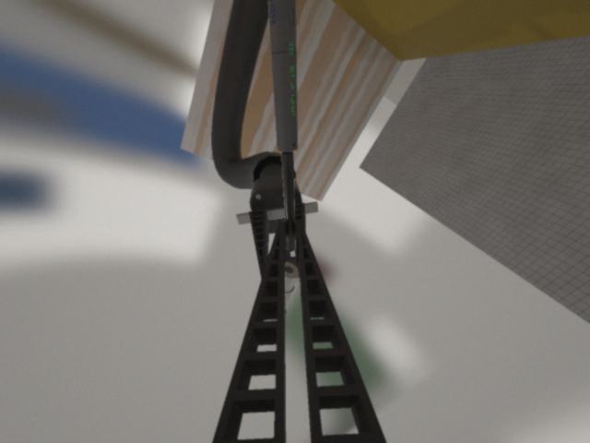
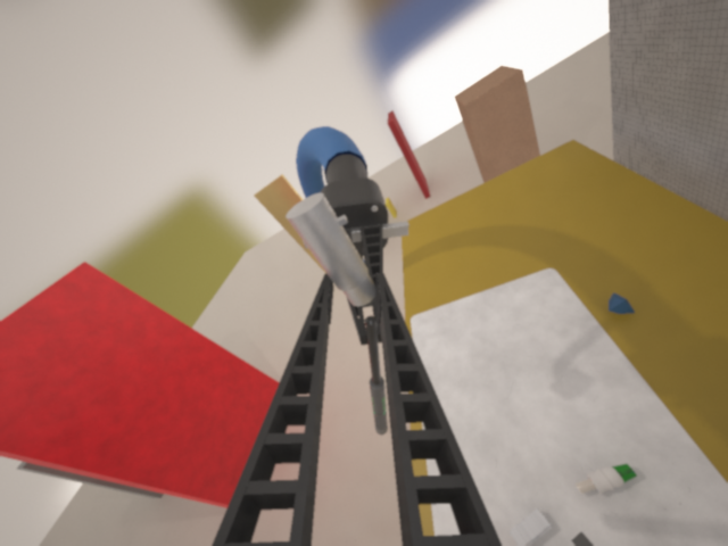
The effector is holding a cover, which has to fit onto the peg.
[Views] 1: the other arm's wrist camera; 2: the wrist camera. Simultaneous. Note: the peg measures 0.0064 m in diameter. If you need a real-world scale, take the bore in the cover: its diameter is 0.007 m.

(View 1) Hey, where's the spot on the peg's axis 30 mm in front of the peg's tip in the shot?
(292, 281)
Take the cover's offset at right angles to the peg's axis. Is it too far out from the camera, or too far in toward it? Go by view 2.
Too far out from the camera, 6 mm.
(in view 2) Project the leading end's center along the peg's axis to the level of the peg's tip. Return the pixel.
(365, 311)
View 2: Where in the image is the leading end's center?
(363, 295)
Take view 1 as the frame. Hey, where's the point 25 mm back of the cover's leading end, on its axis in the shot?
(278, 294)
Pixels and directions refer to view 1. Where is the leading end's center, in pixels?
(288, 269)
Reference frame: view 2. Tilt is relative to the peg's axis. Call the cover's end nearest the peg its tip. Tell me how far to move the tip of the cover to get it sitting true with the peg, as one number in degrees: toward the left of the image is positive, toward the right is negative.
20.9°
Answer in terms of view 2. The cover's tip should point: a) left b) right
a
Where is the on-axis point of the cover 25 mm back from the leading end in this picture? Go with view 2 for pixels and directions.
(340, 260)
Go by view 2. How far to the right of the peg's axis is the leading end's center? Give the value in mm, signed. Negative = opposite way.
-2
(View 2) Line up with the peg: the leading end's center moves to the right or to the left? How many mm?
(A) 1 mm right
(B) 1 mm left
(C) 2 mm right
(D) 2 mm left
C
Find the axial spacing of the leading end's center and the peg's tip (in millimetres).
12
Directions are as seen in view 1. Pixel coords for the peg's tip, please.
(291, 250)
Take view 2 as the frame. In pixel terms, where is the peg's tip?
(370, 318)
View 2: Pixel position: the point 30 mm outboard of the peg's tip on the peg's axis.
(366, 275)
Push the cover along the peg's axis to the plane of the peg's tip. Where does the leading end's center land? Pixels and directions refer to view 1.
(288, 255)
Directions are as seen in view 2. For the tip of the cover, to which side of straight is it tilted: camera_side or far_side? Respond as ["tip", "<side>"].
["tip", "camera_side"]
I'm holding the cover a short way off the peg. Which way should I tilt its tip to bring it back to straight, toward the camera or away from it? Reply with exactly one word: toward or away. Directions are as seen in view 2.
away
